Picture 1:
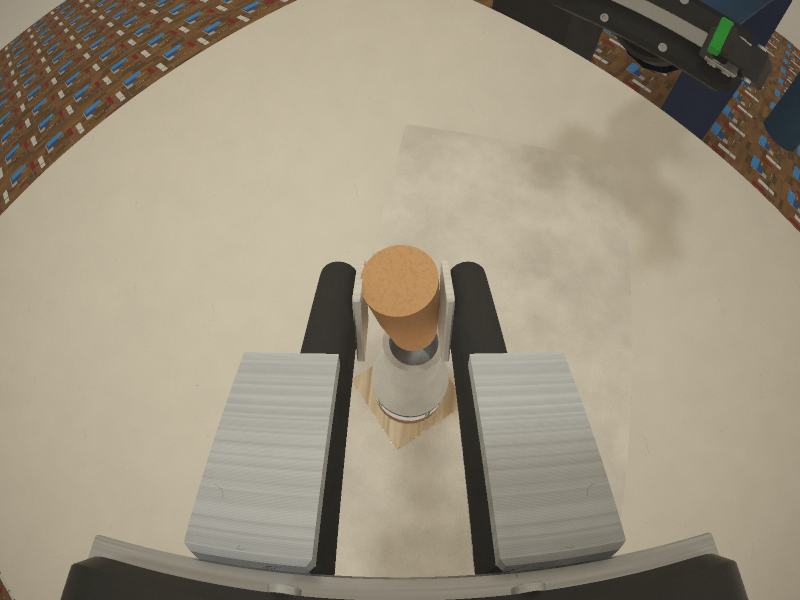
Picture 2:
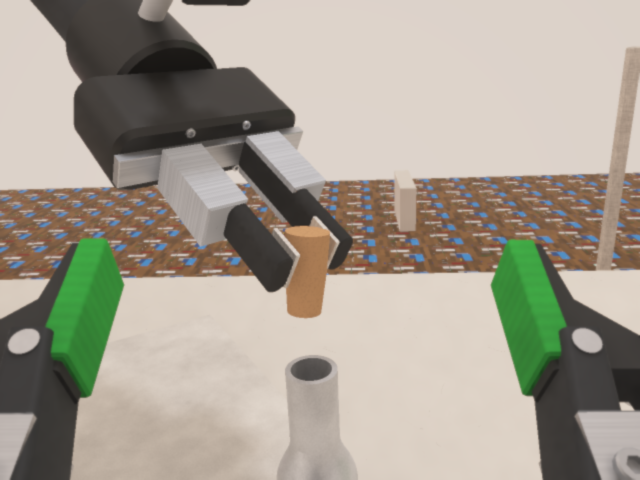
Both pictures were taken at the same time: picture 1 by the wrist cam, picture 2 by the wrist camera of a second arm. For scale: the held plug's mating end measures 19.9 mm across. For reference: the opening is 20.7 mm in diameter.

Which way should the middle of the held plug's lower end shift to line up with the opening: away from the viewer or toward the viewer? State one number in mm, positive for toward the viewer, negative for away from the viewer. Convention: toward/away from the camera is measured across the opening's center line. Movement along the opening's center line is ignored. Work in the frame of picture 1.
-4.5

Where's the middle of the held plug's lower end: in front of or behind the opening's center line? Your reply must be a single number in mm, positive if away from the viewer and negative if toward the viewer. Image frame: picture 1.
-4.5

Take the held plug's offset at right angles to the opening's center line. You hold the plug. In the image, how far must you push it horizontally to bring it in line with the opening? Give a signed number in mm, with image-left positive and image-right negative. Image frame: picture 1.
-0.7 mm

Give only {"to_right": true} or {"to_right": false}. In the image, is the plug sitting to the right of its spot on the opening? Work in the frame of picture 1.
{"to_right": false}
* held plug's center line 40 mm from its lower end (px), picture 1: (398, 279)
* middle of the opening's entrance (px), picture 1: (413, 341)
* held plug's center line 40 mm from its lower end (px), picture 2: (307, 231)
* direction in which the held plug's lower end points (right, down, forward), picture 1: [0.12, 0.38, 0.92]
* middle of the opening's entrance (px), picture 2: (311, 369)
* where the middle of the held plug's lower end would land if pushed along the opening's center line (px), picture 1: (411, 351)
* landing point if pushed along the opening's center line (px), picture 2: (307, 364)
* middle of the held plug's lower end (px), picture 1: (413, 328)

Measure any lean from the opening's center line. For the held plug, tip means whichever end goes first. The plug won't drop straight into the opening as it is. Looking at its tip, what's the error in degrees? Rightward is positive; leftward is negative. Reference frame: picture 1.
+7°

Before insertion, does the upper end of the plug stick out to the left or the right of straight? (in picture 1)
left
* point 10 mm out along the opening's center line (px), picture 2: (310, 351)

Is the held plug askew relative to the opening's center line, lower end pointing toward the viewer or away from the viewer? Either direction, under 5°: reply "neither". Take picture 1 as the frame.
neither
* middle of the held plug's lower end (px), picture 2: (304, 311)

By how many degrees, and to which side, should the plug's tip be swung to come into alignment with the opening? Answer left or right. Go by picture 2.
5 degrees, right

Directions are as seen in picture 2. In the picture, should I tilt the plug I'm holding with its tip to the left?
No
